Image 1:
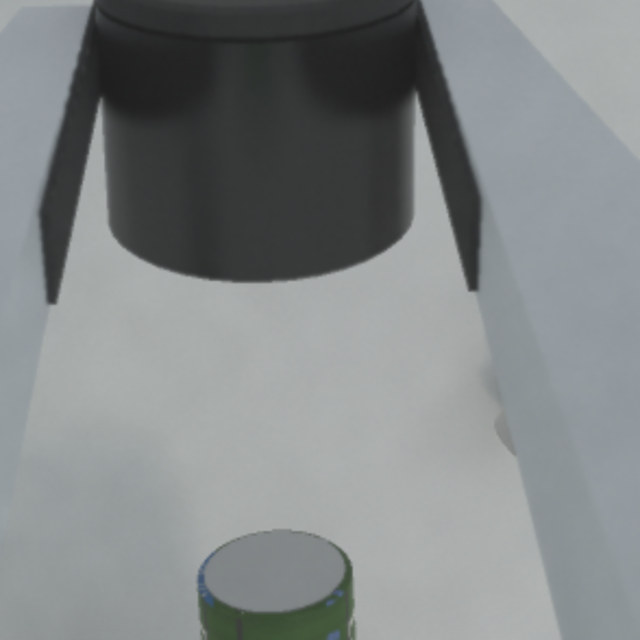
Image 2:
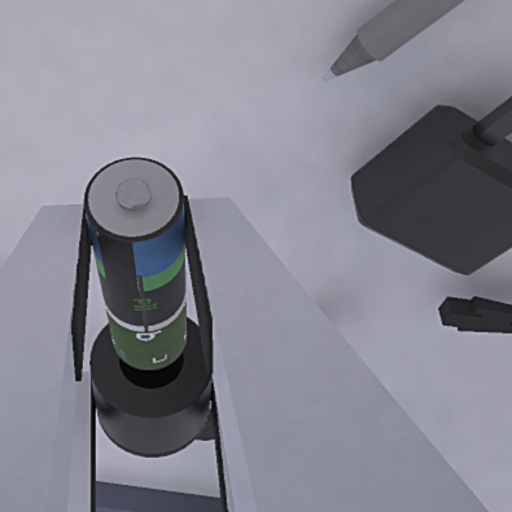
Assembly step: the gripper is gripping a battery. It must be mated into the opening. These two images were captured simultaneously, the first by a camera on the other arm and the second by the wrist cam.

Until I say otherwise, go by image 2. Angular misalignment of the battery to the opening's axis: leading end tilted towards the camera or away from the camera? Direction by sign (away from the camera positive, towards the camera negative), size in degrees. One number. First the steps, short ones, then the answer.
Leading end at (149, 335)
50 mm back along its center line: (133, 196)
If it were straight, that would be at (143, 167)
The difference has a component of 27.8 px towards the camera
At about 5.41 px/mm, that's 27.8 / 5.41 = 5.1 mm
Its back end leans asin(5.1 / 50) = 6° that way, so its leading end points away from the camera
So: 6
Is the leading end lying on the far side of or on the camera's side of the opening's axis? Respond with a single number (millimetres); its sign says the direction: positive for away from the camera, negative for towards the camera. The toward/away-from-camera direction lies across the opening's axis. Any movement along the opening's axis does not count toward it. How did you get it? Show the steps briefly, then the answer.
Image 2: leading end at (149, 335), opening at (151, 359)
Image 1: leading end at (274, 569), opening at (261, 213)
Let g be the gap along the axis, d the offset away from image 2's camera, and s the offset to the right in image 2
s ≈ -0.2 mm
In image 2 it looks 4.5 mm out along the axis: 0.46 g + 0.89 d = 4.5
In image 1 it looks 32.3 mm out along the axis: 0.91 g - 0.42 d + 0.01 s = 32.3
Solving: g = 30.5 mm, d = -10.7 mm
So: -10.7
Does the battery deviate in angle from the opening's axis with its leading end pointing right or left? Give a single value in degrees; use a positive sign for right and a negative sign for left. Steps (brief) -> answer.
Leading end at (149, 335)
50 mm back along its center line: (133, 196)
If it were straight, that would be at (143, 167)
The difference has a component of 11.0 px left
At about 6.98 px/mm, that's 11.0 / 6.98 = 1.6 mm
Its back end leans asin(1.6 / 50) = 2° that way, so its leading end points right
So: 2
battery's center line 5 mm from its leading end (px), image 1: (277, 618)
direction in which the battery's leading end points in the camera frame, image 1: [-0.05, -0.98, -0.20]
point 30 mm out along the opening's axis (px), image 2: (149, 289)
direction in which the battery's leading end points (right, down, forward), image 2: [0.04, 0.52, 0.85]
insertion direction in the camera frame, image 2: [0.01, 0.61, 0.79]
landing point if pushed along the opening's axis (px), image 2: (151, 403)
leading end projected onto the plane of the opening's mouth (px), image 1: (267, 266)
